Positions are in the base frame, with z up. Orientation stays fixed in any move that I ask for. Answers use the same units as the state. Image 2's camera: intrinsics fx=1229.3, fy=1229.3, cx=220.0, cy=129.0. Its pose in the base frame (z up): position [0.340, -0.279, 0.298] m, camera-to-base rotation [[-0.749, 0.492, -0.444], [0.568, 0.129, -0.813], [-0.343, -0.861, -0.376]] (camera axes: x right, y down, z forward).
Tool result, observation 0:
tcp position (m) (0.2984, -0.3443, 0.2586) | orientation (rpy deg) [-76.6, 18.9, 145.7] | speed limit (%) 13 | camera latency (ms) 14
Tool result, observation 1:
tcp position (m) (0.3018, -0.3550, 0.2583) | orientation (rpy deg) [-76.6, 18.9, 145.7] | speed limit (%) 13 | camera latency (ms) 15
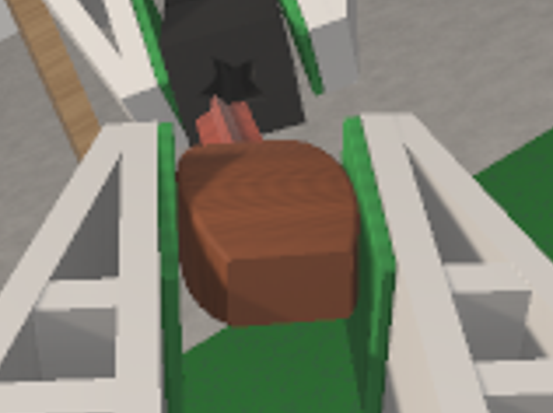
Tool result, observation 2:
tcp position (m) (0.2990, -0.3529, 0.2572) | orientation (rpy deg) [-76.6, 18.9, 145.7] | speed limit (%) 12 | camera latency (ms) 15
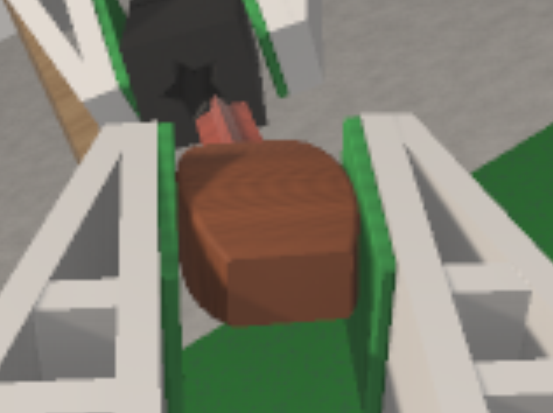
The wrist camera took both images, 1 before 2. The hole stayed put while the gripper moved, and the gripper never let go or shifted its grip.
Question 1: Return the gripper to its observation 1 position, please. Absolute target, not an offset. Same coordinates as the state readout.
(0.3018, -0.3550, 0.2583)
